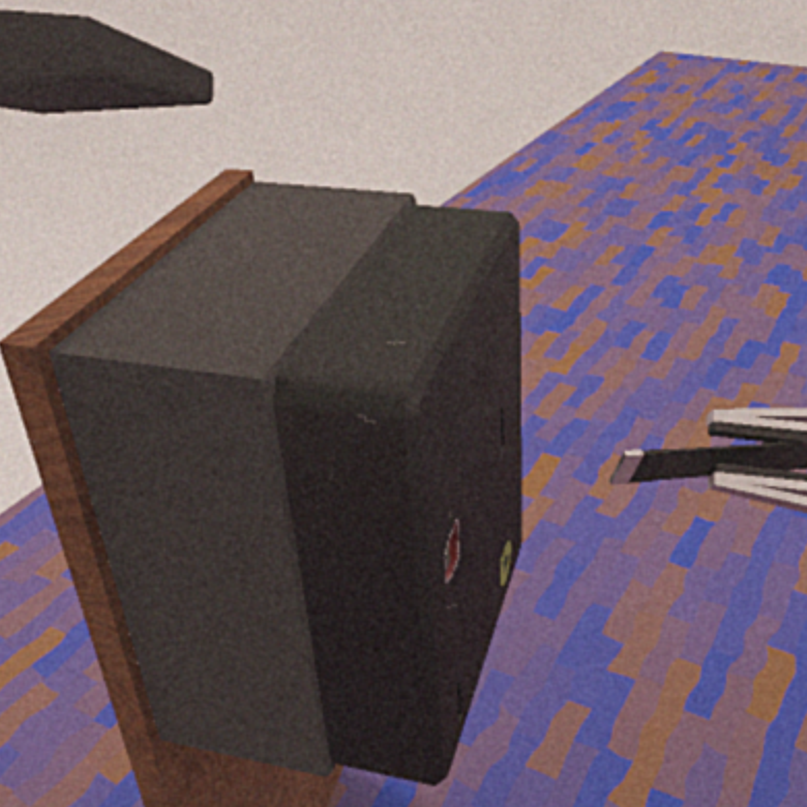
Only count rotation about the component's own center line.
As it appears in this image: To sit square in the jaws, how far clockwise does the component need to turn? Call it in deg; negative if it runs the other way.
+25
